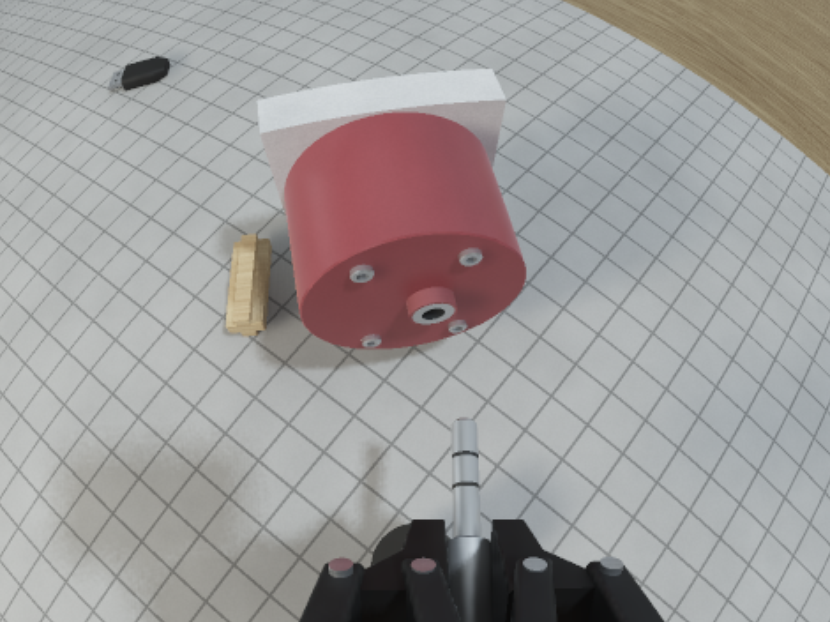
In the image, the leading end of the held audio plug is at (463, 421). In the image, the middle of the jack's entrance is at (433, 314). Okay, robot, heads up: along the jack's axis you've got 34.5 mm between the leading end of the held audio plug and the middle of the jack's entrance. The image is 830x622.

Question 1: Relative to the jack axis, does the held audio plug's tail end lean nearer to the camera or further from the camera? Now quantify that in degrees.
Nearer, 11°
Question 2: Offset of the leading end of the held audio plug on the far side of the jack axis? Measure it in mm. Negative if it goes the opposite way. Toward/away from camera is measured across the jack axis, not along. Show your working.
Tip at (463, 421), jack at (433, 314)
Gap along the axis ≈ 34.5 mm
Pushed straight in, it lands at (435, 298)
Its miss has a component of 14.9 px nearer to the camera
Scale that way ≈ 1.67 px/mm
Offset = 14.9 / 1.67 = 8.9 mm
Answer: -8.9
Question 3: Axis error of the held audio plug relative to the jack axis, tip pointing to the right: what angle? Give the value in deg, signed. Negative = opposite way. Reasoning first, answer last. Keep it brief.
Tip at (463, 421)
30 mm back along its center line: (467, 542)
If it were straight, that would be at (490, 543)
The difference has a component of 21.9 px to the left
At about 4.33 px/mm, that's 21.9 / 4.33 = 5.1 mm
Its tail end leans asin(5.1 / 30) = 10° that way, so its tip points to the right
Answer: 10
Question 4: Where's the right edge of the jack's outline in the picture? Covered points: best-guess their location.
(445, 311)
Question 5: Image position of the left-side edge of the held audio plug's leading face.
(454, 422)
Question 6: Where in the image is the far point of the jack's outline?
(434, 318)
